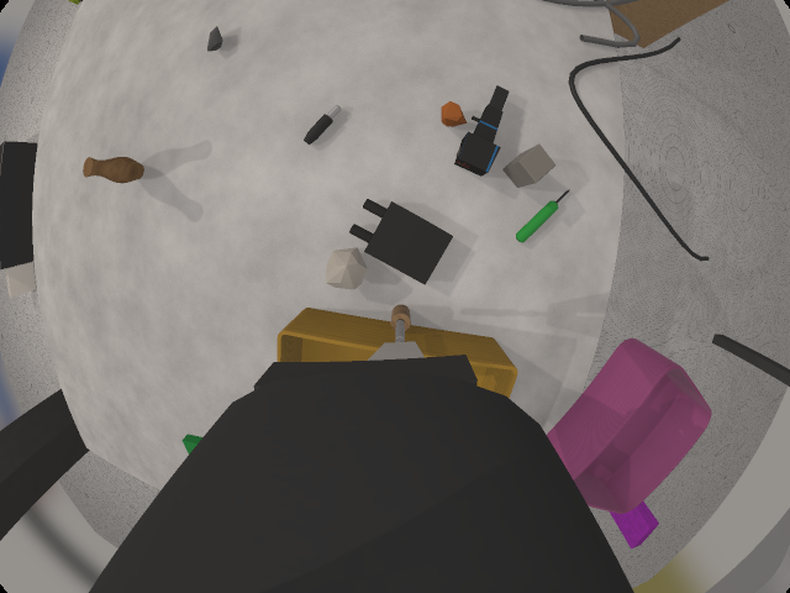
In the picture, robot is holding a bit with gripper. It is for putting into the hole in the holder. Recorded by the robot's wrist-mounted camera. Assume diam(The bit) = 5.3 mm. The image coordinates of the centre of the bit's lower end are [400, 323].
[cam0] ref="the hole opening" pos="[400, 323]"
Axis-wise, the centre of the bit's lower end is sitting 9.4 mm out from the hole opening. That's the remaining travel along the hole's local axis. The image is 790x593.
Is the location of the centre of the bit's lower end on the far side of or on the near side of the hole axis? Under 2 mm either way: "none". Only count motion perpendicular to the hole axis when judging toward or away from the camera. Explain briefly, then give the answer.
Leading end at [400, 323], hole at [400, 323]
Gap along the axis ≈ 9.4 mm
Pushed straight in, it lands at [400, 319]
Its miss has a component of 4.1 px to the near side
Scale that way ≈ 1.41 px/mm
Offset = 4.1 / 1.41 = 2.9 mm
Final answer: Near side
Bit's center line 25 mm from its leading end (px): [400, 338]
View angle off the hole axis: 19°
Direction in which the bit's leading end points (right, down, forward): [0.02, -0.25, 0.97]
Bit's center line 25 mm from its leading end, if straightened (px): [400, 338]
